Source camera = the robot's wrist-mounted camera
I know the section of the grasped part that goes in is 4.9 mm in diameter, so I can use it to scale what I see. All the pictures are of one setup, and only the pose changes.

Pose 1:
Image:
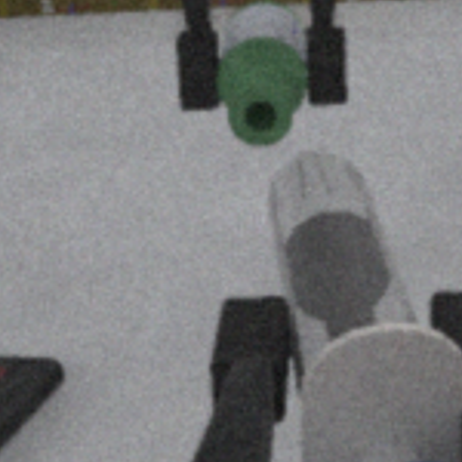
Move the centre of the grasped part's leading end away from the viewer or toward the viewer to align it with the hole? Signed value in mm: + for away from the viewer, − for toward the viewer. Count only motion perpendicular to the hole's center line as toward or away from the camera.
-1
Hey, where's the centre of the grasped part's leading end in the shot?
(307, 160)
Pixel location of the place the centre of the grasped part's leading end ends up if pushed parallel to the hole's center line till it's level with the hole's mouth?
(305, 120)
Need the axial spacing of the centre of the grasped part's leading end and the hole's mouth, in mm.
22 mm

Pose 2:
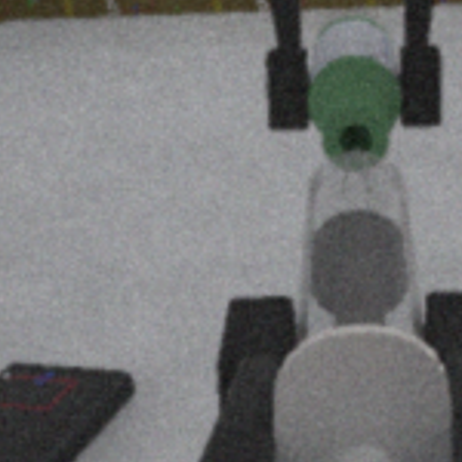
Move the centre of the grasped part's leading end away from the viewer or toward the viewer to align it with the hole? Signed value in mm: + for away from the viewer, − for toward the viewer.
0
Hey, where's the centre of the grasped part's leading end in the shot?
(356, 158)
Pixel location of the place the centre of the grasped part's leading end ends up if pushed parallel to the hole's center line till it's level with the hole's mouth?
(355, 140)
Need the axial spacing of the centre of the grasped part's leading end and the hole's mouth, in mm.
10 mm

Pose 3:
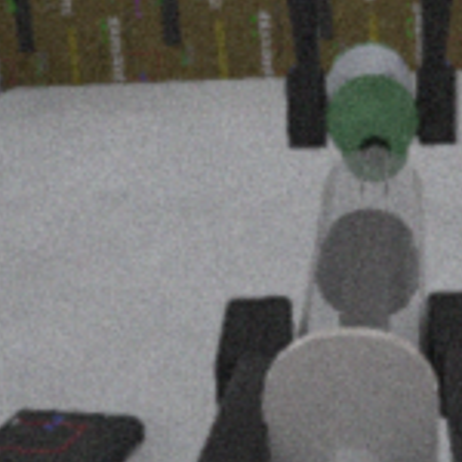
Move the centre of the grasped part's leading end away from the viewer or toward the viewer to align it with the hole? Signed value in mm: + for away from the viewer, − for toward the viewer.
3
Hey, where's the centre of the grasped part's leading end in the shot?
(376, 155)
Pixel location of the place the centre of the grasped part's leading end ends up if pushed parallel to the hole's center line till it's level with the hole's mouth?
(374, 135)
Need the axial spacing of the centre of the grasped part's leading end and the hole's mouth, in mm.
13 mm

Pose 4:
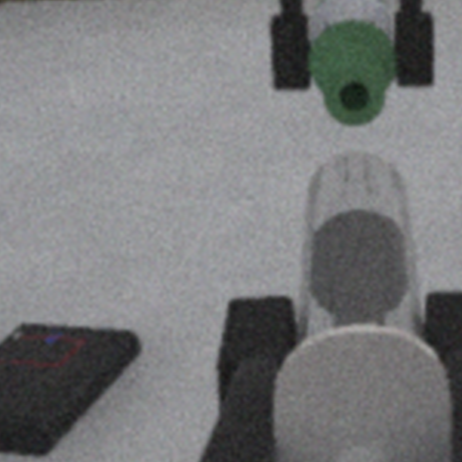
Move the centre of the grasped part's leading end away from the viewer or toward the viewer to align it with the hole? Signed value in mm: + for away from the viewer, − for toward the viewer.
-2
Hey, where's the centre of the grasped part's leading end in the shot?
(356, 158)
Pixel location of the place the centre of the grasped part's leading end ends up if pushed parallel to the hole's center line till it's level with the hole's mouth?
(354, 105)
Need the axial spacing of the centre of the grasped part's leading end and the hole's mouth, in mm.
30 mm

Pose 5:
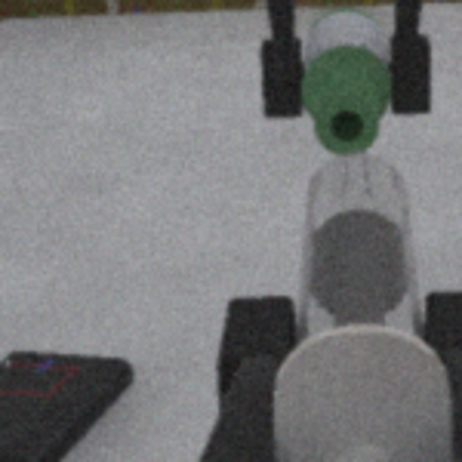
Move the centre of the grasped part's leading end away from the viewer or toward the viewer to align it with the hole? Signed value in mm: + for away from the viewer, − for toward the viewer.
0
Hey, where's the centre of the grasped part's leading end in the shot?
(356, 158)
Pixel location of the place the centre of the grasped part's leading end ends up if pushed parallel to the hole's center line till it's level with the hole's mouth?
(355, 125)
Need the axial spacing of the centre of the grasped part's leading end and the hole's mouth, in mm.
19 mm

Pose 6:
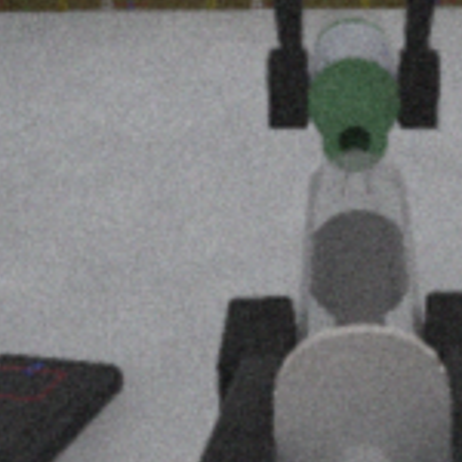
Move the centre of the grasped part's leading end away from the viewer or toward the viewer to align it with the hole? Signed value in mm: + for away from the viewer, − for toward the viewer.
1
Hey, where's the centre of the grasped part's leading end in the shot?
(356, 158)
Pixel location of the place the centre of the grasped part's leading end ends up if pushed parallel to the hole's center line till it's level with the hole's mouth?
(355, 135)
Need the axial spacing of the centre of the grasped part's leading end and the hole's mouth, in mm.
13 mm
